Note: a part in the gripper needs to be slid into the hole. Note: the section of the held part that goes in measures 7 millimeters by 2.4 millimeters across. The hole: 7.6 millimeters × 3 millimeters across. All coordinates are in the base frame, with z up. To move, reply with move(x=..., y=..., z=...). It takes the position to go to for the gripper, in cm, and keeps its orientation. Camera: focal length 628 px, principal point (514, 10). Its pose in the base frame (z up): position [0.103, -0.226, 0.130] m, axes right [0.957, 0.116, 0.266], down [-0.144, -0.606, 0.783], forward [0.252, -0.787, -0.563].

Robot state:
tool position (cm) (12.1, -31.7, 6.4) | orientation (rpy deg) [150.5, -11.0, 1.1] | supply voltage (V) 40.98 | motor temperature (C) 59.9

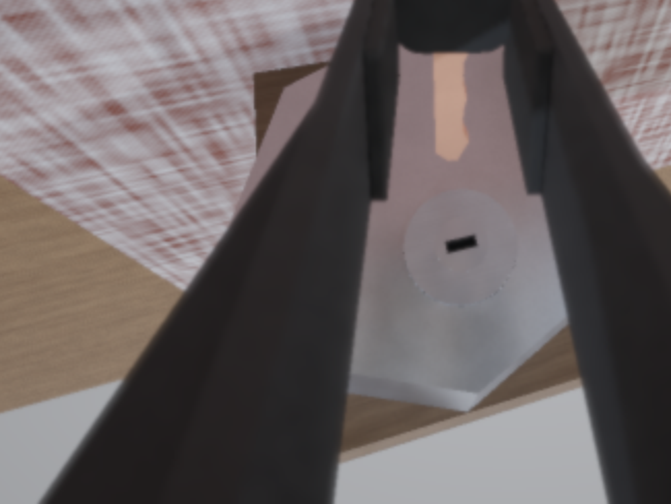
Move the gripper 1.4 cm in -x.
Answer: move(x=10.7, y=-31.7, z=6.4)
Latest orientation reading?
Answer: [150.5, -11.0, 1.1]
